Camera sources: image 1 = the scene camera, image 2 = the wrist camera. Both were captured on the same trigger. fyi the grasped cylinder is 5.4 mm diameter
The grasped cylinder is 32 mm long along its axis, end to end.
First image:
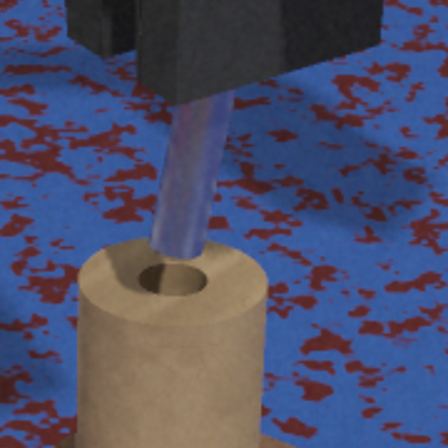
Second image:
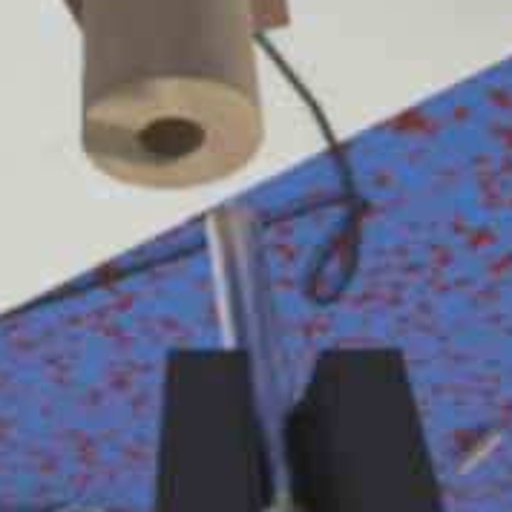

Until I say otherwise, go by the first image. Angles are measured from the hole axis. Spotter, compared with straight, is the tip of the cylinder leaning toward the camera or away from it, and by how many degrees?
Toward the camera, 3°
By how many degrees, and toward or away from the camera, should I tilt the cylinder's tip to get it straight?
3 degrees, away from the camera.
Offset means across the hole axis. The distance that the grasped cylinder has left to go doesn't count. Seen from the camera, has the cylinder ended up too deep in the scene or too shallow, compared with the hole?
Too shallow
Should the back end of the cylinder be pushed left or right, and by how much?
Left, 9°
